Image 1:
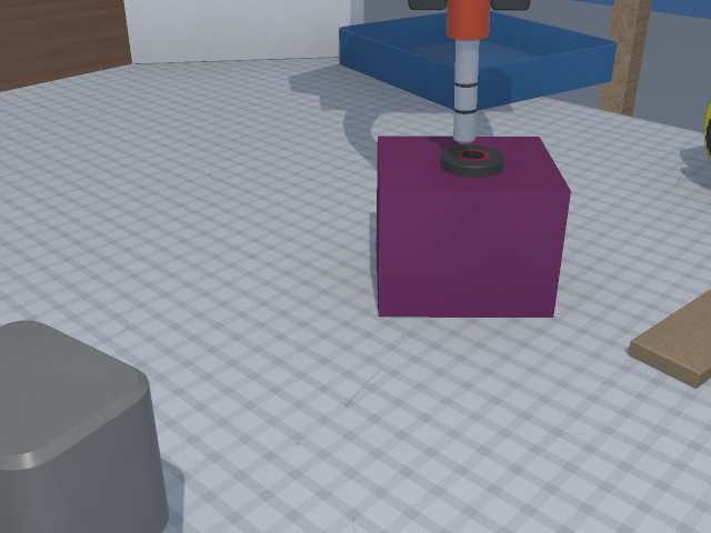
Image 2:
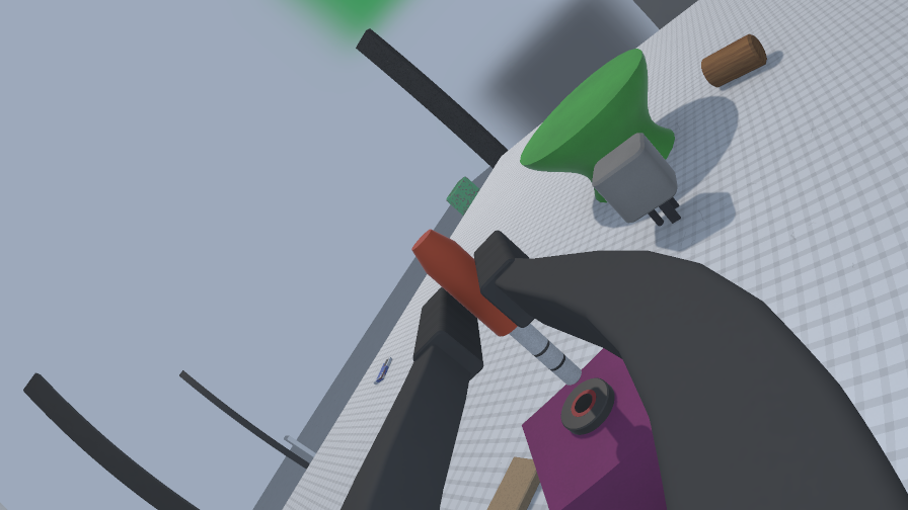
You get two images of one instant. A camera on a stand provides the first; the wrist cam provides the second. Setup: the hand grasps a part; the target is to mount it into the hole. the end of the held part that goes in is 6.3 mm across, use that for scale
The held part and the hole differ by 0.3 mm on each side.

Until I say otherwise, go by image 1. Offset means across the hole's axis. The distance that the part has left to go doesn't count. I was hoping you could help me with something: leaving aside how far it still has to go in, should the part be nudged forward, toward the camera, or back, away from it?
back
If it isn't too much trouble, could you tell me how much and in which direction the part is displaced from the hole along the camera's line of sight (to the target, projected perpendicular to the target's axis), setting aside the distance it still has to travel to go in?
5 mm toward the camera
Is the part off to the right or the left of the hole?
It's off to the left.
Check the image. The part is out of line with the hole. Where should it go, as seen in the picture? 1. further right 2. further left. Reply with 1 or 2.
1
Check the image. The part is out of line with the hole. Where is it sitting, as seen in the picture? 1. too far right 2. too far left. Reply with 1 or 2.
2
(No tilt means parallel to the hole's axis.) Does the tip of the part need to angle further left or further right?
Further left
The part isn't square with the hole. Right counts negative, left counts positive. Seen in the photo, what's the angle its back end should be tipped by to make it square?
-2°
